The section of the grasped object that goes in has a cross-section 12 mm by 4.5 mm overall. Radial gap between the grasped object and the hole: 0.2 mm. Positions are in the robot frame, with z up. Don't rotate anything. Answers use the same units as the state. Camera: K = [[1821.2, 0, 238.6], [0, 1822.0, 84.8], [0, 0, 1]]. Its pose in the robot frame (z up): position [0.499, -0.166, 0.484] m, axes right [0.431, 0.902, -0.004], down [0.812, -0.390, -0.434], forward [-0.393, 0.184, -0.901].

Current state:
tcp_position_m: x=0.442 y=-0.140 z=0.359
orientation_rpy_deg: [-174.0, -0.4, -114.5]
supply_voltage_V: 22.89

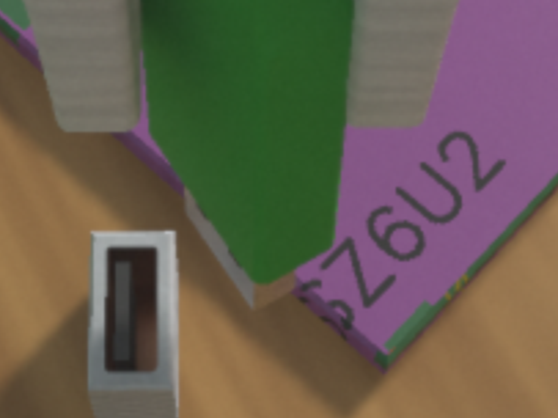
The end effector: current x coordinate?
0.442 m
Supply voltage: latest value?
22.89 V
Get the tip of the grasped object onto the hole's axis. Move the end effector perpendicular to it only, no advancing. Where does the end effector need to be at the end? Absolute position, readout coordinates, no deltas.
x=0.440 y=-0.150 z=0.359
